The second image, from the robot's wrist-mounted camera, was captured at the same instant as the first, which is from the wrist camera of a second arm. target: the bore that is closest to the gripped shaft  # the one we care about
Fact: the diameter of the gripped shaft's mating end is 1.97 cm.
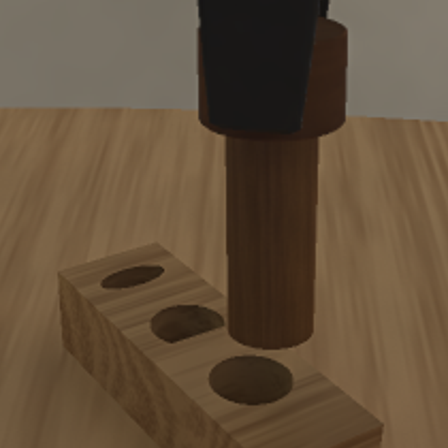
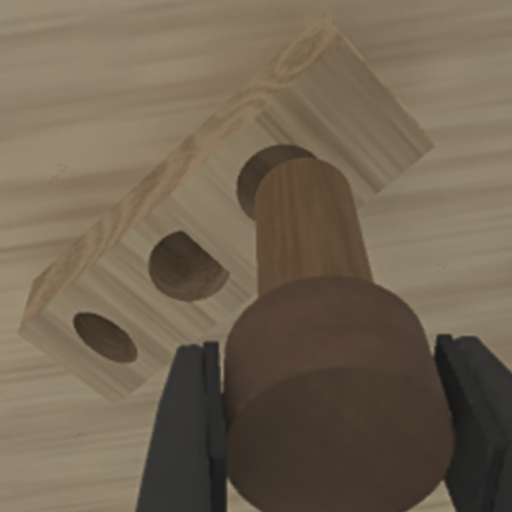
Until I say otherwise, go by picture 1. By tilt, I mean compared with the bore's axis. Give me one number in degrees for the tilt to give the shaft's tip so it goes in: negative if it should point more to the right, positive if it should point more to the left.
+2°
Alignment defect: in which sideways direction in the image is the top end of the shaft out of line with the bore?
Left
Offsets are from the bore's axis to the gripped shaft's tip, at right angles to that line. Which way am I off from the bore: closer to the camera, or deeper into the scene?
Closer to the camera.
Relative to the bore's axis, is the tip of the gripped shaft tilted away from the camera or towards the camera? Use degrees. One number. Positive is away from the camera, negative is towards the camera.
-4
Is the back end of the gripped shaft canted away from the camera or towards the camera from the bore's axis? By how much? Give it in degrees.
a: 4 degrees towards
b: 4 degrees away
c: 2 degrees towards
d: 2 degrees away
b
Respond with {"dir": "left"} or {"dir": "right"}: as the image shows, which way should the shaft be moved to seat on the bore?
{"dir": "left"}
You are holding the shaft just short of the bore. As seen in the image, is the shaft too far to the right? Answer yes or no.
Yes
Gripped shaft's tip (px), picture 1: (270, 328)
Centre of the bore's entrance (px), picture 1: (251, 379)
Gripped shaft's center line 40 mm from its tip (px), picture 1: (271, 163)
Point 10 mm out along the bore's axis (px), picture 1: (252, 344)
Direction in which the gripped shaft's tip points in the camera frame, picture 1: [0.01, 0.84, 0.54]
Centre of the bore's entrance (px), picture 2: (282, 187)
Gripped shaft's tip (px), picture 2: (303, 202)
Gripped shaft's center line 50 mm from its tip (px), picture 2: (324, 358)
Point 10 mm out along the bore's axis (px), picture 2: (287, 207)
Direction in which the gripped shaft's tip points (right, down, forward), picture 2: [0.02, -0.54, 0.84]
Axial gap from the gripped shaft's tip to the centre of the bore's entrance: 17 mm
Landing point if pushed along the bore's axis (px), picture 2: (293, 169)
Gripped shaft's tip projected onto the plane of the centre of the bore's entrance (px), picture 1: (267, 387)
